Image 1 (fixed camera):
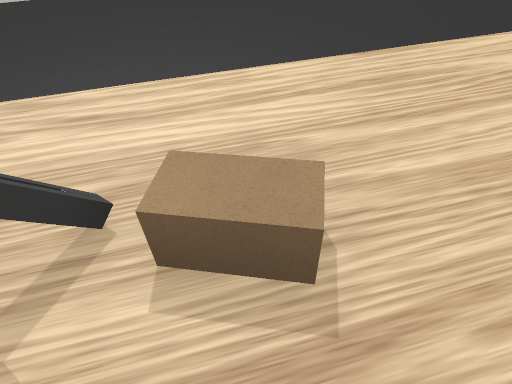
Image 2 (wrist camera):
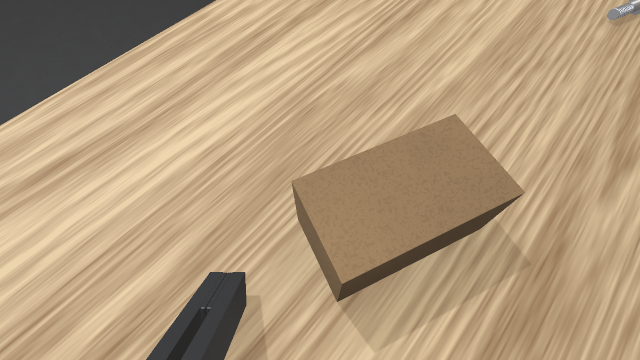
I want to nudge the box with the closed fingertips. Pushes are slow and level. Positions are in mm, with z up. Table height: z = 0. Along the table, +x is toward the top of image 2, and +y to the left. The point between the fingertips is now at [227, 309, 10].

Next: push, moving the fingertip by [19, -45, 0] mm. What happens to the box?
It slides along with almost no turn.

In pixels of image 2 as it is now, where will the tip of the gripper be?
[335, 243]

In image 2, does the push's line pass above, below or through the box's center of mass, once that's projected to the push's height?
Through it

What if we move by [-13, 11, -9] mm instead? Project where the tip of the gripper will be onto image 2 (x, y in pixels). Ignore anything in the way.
[204, 323]
